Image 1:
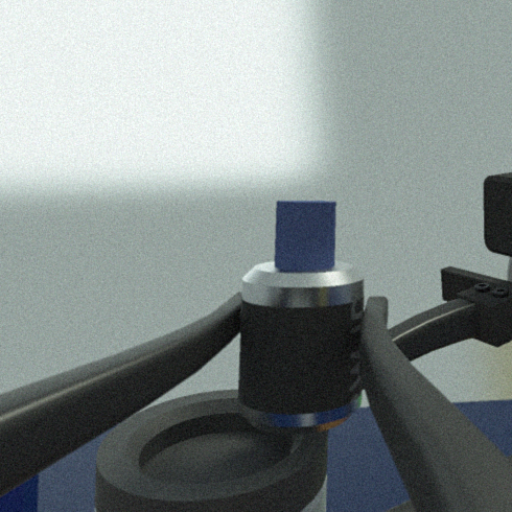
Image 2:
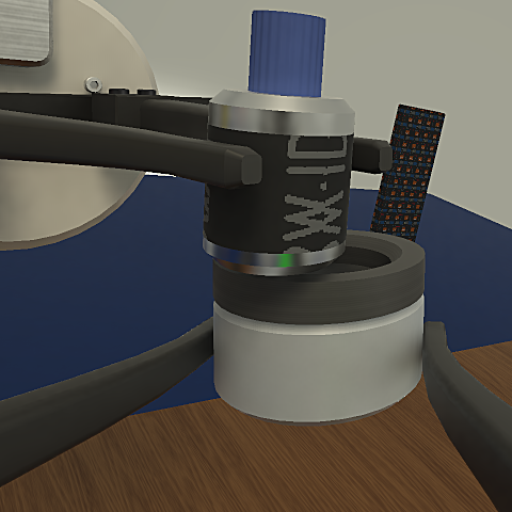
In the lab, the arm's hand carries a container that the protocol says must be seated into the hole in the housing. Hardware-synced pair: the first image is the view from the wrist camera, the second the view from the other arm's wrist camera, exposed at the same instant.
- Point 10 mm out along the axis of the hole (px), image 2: (322, 197)
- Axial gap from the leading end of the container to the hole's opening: 2.2 mm
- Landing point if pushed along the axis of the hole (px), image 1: (300, 425)
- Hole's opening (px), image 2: (322, 251)
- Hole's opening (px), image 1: (219, 434)
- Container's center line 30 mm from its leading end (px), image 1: (305, 246)
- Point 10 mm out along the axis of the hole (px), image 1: (221, 377)
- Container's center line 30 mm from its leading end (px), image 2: (286, 70)
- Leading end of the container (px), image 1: (300, 413)
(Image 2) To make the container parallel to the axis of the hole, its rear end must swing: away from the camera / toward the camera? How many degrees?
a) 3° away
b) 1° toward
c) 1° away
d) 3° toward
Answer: a
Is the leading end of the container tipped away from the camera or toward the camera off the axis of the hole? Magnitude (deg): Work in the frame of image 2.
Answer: Away, 3°
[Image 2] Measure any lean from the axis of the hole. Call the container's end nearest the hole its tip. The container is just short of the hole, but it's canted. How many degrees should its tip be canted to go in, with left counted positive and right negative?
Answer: -3°
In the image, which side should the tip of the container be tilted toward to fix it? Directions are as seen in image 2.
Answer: Right
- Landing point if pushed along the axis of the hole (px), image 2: (275, 270)
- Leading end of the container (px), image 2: (275, 257)
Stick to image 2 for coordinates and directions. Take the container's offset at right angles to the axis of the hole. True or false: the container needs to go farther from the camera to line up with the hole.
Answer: True
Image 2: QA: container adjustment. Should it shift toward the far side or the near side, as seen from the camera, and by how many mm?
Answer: Far side, 11.6 mm
